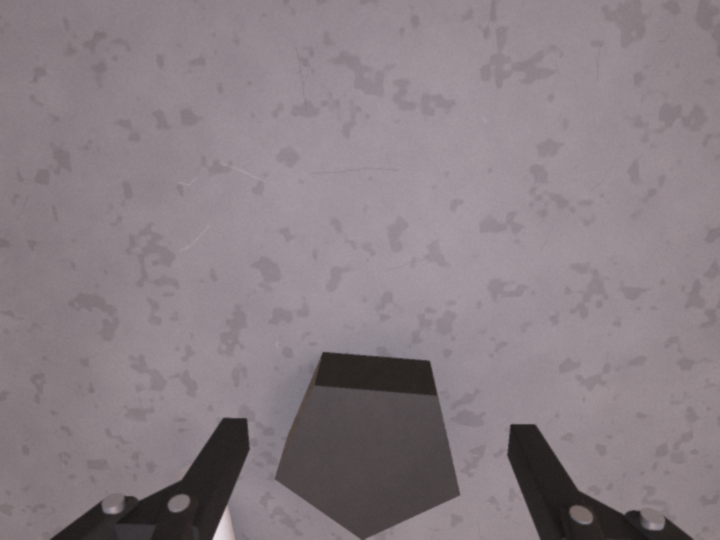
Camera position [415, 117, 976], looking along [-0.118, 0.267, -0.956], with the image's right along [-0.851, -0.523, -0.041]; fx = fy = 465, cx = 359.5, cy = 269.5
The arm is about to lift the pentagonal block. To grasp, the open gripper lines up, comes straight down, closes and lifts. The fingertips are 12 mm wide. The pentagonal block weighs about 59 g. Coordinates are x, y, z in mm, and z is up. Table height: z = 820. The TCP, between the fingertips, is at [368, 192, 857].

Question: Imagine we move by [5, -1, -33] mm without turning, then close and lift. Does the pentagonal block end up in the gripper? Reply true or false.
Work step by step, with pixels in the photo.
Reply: Open fingertips: [262, 370] and [475, 373]
Their height above the table: 3 mm
Way in: clear.
The fingers overlap it by 20 mm from their tips.
Width at the pads: 45 mm
Once gripped, the pads press on it about 20° from head-on.
Weight: about 59 g
Center of mass: [370, 439], 24 mm horizontally from the middle of where it's gripped
The pads can hold that.
Answer: true

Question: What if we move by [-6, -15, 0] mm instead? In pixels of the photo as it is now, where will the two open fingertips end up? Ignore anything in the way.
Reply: [287, 408] and [554, 413]

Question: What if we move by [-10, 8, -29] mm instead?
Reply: [282, 413] and [495, 418]

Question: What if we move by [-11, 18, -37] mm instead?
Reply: [277, 422] and [478, 427]
